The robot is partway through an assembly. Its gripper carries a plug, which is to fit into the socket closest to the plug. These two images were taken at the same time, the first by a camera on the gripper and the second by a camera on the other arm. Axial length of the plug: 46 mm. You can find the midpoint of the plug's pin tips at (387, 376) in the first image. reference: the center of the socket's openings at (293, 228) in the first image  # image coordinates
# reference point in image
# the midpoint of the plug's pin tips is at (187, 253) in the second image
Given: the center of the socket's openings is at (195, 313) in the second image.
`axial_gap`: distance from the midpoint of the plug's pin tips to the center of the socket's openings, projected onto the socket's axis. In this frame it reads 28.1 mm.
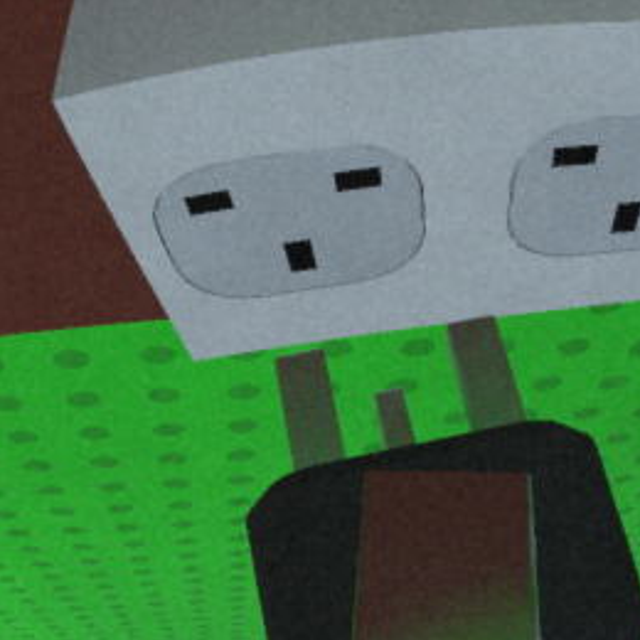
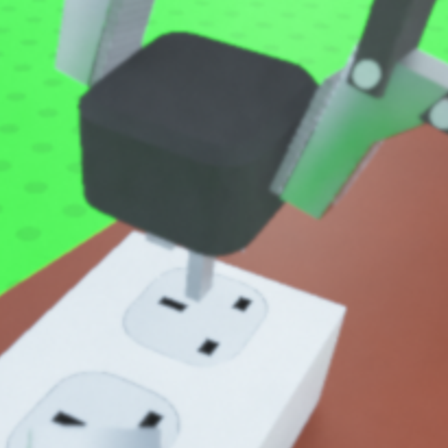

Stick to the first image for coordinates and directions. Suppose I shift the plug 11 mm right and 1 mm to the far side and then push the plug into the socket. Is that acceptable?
No. That move goes the wrong way. Tilt the plug's back end 5° left, pivoting on its tip. Turn it 3° counterclockwise, as seen from its back end. Shift the plug 11 mm left and 1 mm to the far side. Then push it straight in.
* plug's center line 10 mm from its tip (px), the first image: (402, 441)
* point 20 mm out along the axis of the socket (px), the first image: (301, 340)
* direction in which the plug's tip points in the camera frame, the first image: [-0.25, -0.90, 0.36]
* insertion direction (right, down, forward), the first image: [-0.16, -0.93, 0.34]
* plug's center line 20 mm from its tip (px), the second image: (192, 187)
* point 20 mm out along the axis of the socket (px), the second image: (202, 256)
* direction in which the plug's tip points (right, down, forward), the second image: [0.01, 0.64, 0.77]
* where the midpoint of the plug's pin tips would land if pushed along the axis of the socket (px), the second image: (179, 336)
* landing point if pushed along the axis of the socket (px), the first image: (366, 215)
